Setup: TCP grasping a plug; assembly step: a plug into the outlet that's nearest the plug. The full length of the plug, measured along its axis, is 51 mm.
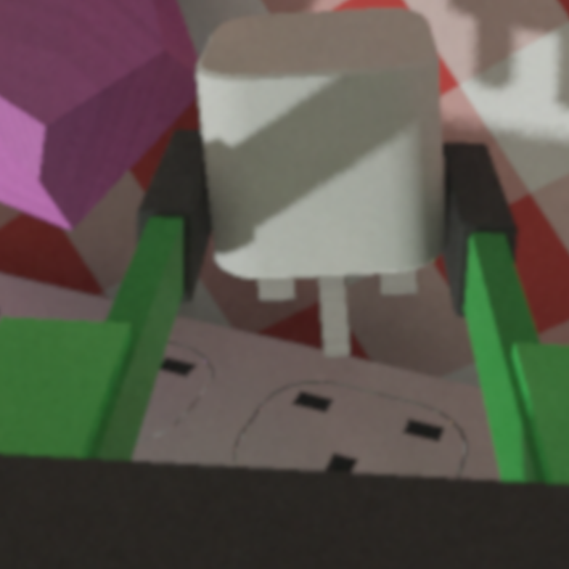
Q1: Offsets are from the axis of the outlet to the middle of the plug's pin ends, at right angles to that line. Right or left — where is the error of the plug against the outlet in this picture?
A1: Left
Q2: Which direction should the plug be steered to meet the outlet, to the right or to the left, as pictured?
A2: It should be steered to the right.
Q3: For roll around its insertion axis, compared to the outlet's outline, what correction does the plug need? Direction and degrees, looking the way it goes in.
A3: Clockwise 19°
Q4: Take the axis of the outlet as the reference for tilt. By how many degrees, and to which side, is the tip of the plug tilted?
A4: 6° to the right
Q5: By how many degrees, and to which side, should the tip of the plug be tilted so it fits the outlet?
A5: 6° to the left
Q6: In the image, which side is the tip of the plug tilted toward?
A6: Right
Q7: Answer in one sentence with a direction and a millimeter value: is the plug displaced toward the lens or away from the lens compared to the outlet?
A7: It is displaced 1.9 mm toward the lens.
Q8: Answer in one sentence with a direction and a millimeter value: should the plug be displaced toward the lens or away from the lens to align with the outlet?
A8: It should be displaced 1.9 mm away from the lens.
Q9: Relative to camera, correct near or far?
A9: Far
